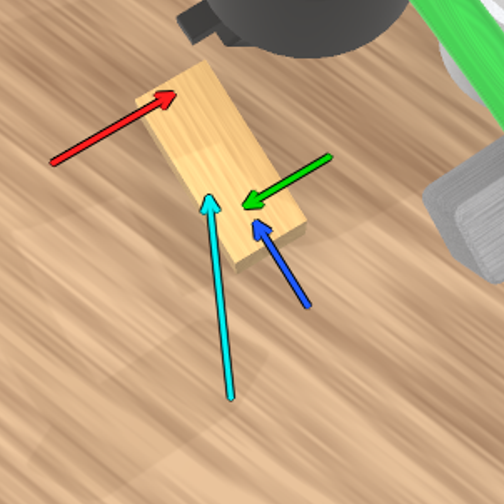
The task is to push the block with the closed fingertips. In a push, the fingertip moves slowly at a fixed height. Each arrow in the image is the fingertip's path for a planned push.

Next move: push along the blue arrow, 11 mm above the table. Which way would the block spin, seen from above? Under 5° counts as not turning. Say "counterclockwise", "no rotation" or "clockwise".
no rotation

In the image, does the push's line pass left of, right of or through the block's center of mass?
Through it

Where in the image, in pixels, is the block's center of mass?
(220, 167)

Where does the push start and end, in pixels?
From (307, 305) to (256, 223)
